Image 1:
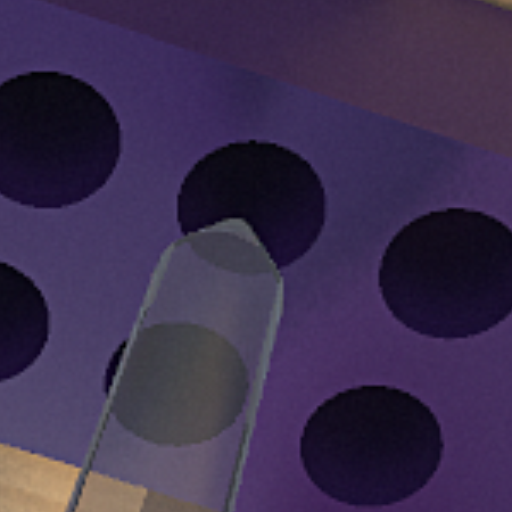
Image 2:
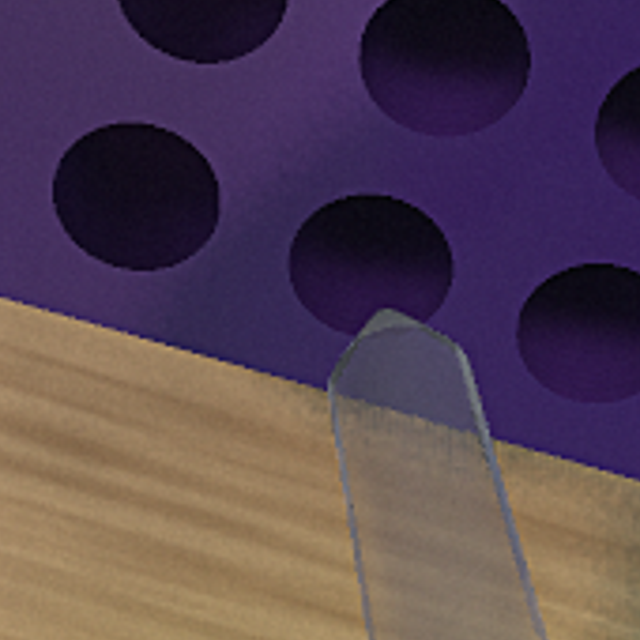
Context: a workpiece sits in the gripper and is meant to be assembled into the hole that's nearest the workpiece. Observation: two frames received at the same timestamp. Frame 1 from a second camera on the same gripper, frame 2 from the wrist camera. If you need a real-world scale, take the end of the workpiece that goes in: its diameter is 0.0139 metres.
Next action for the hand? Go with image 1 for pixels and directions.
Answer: Swing the workpiece's back end 11 degrees right, pivoting on its tip. Shift the workpiece 2.0 mm right and 1.8 mm farther from the camera. Then slide it straight in.
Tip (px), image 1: (235, 232)
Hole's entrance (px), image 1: (251, 208)
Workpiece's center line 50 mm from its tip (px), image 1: (151, 506)
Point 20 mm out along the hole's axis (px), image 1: (260, 295)
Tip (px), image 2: (386, 324)
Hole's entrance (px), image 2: (370, 267)
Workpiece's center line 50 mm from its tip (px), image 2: (455, 633)
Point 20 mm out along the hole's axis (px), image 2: (353, 370)
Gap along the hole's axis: 8.9 mm
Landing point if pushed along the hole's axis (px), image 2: (392, 280)
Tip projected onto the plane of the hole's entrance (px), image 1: (232, 195)
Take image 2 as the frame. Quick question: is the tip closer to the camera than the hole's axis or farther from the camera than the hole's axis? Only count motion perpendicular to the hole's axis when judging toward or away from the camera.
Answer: Farther
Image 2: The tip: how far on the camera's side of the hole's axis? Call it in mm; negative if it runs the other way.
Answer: -1.2
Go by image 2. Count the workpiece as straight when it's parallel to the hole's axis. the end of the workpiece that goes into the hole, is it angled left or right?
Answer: left
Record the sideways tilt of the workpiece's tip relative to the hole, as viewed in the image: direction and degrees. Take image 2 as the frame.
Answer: Left, 10°
